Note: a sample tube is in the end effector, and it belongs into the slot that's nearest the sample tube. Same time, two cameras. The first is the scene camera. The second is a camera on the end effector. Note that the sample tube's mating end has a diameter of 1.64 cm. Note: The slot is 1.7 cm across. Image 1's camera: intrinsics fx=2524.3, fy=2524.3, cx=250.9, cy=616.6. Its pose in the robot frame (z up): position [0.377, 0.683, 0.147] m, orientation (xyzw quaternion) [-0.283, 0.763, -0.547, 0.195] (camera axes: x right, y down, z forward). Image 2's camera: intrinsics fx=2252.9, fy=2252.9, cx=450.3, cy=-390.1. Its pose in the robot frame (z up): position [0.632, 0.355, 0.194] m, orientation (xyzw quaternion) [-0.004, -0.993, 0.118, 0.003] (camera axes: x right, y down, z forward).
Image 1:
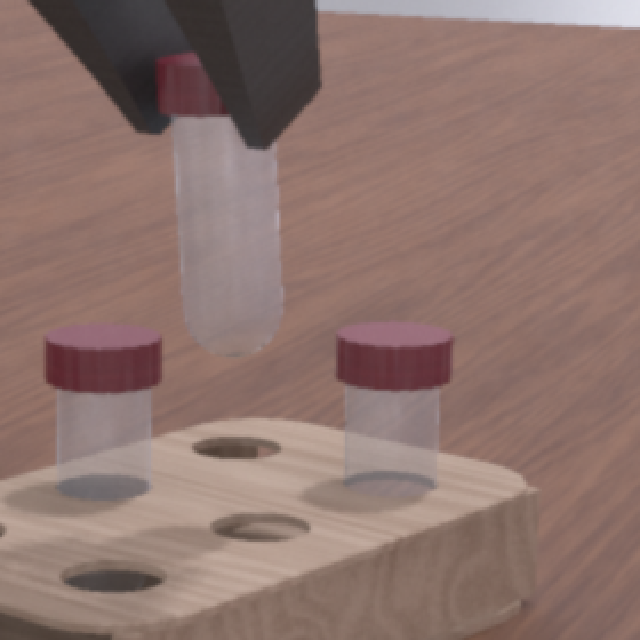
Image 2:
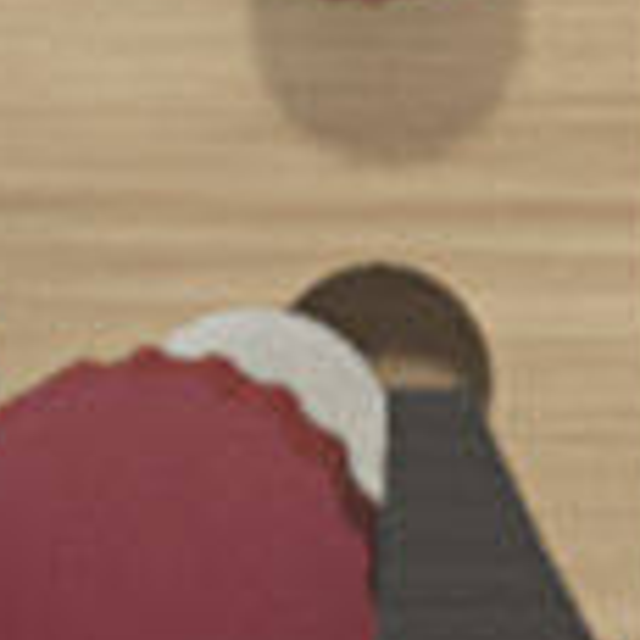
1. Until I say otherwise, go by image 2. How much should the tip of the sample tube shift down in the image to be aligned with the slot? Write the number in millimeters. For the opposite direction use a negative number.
-0.3
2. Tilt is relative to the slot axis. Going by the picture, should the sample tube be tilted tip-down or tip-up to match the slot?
tip-down
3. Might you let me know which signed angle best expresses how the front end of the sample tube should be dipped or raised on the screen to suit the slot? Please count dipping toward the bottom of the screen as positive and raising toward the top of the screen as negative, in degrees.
+2.5°
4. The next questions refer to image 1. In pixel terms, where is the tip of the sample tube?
[235, 355]
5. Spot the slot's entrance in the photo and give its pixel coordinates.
[260, 527]
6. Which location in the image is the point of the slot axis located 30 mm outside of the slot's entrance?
[262, 352]
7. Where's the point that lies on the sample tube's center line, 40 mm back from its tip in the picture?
[222, 111]
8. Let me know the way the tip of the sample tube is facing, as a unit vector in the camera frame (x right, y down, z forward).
[0.05, 0.94, 0.33]
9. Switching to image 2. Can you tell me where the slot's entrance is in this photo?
[377, 384]
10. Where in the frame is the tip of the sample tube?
[268, 436]
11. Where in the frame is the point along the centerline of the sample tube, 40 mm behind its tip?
[156, 594]
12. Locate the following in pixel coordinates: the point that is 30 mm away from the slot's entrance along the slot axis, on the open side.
[363, 434]
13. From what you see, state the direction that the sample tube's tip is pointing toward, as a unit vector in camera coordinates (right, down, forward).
[0.04, 0.19, 0.98]
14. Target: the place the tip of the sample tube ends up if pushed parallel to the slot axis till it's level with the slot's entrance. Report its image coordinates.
[297, 388]
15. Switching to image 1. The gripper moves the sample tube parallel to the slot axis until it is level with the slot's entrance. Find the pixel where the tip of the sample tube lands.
[233, 520]
